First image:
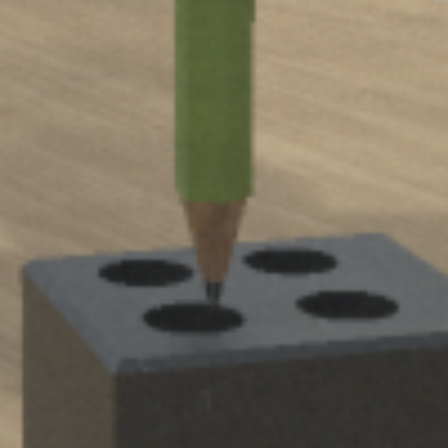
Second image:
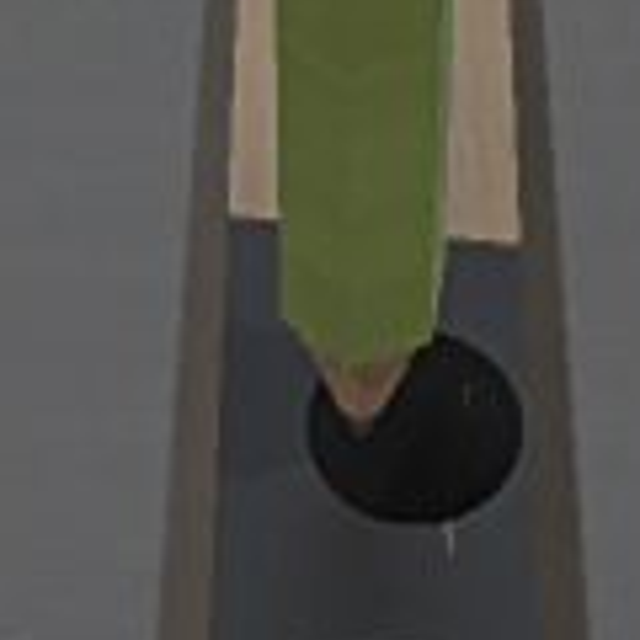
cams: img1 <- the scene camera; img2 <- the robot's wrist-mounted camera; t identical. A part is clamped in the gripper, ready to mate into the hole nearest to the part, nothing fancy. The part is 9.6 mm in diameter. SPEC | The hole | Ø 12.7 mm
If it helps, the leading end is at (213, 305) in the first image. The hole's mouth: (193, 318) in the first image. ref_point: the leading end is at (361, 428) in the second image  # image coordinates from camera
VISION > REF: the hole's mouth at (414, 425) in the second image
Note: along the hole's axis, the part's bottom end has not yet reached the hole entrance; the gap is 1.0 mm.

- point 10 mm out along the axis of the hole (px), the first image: (194, 239)
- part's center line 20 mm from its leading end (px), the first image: (214, 147)
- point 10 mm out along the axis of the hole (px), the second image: (415, 330)
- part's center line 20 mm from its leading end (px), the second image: (363, 233)
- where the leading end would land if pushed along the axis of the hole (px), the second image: (361, 437)
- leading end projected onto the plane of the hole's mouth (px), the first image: (213, 313)

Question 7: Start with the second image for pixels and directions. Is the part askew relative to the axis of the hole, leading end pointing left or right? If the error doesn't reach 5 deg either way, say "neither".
neither

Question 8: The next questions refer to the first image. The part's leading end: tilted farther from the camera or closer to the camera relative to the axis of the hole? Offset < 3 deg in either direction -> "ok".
ok
